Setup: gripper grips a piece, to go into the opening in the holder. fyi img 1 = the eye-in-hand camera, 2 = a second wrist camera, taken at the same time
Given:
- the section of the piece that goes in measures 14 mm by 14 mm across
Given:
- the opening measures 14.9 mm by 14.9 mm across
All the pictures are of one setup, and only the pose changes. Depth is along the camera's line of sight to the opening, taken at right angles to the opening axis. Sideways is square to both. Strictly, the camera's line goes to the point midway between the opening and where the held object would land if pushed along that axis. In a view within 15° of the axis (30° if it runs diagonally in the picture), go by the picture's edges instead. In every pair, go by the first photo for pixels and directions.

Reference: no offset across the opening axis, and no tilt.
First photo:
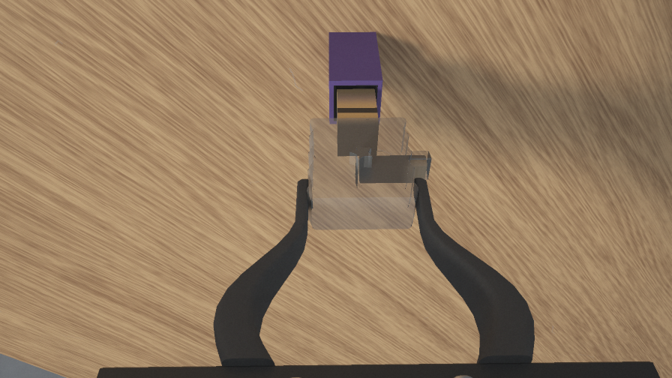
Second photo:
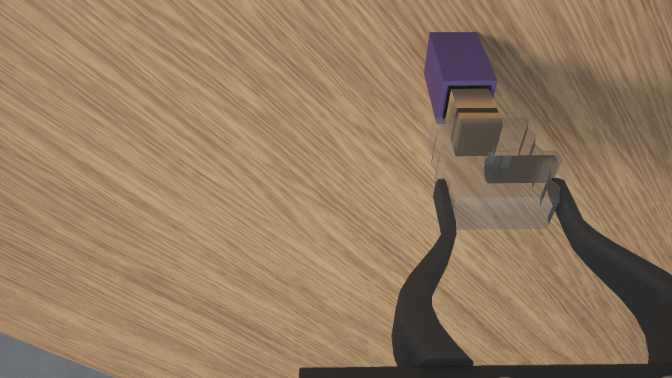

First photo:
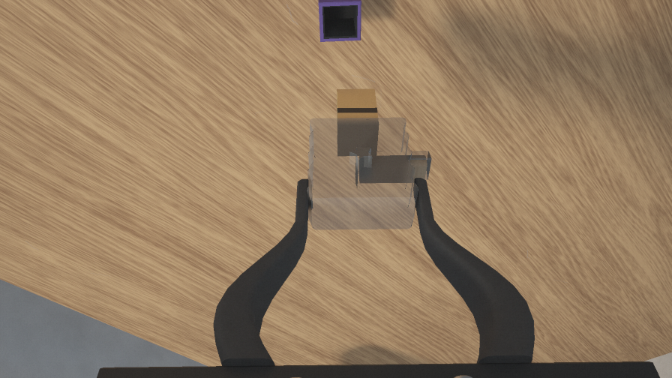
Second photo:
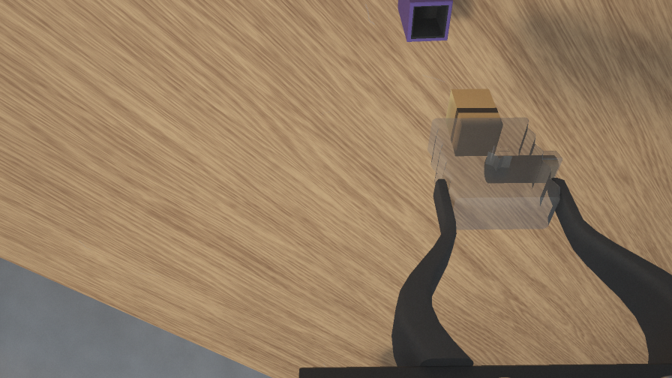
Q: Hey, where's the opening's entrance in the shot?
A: (340, 22)

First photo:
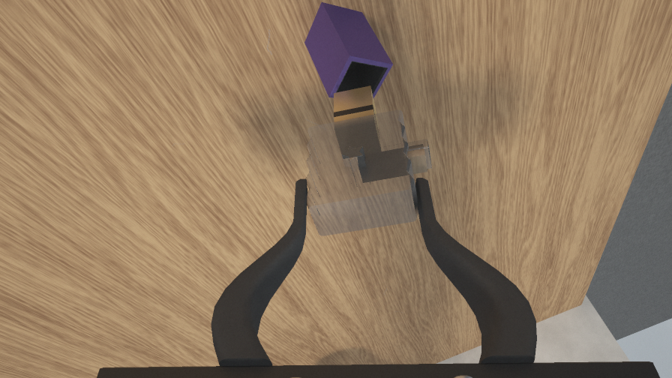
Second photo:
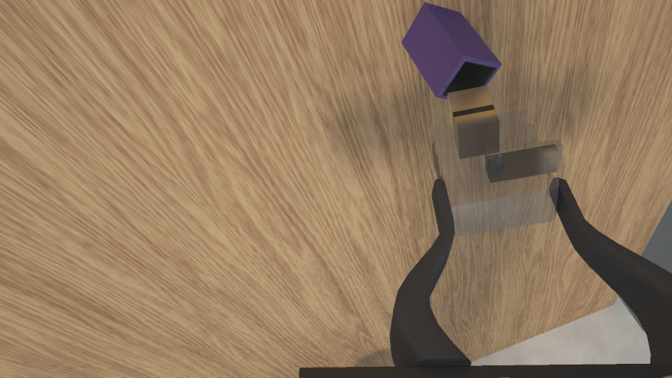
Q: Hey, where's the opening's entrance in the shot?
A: (361, 81)

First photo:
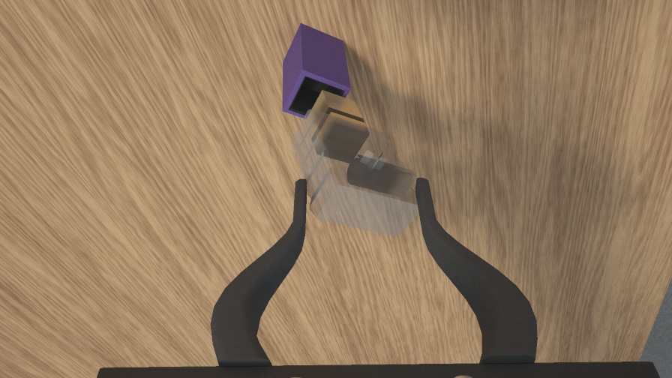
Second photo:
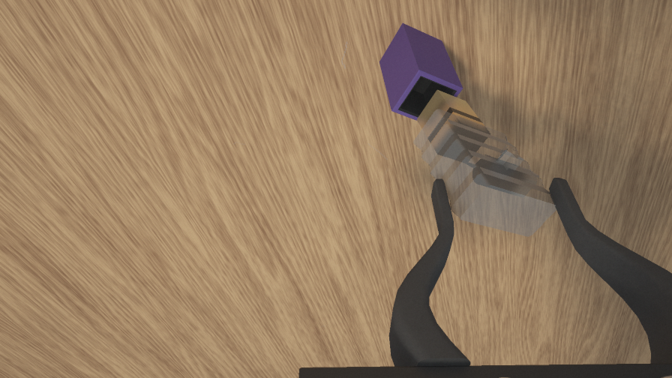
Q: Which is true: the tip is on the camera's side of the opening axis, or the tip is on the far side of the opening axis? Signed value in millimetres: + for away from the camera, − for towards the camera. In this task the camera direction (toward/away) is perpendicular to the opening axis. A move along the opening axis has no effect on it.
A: 3
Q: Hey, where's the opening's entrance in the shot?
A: (316, 100)
